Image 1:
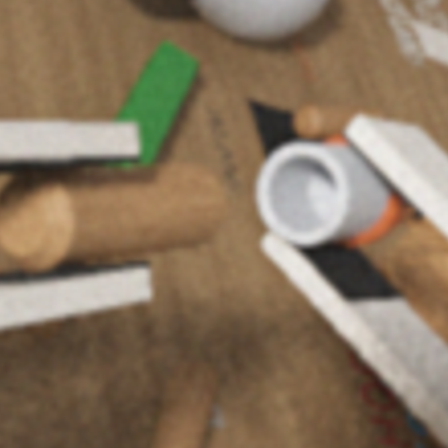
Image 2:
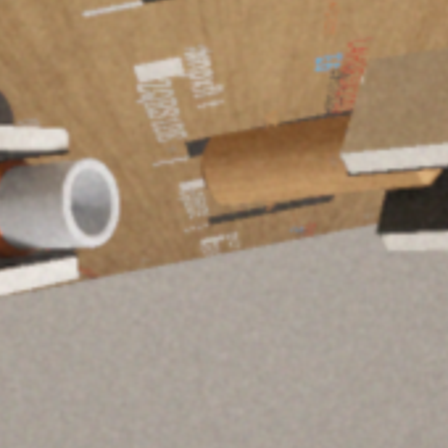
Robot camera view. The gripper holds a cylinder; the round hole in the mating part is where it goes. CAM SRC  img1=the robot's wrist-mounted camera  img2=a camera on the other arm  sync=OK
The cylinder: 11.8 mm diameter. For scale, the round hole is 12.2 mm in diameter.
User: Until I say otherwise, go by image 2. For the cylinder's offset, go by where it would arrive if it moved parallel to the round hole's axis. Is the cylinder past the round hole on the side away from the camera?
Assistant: Yes
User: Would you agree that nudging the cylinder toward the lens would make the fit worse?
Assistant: No
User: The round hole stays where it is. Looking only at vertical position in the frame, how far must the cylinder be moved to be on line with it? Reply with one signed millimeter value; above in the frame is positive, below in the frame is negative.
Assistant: -3.6 mm
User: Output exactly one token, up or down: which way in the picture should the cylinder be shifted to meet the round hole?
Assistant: down
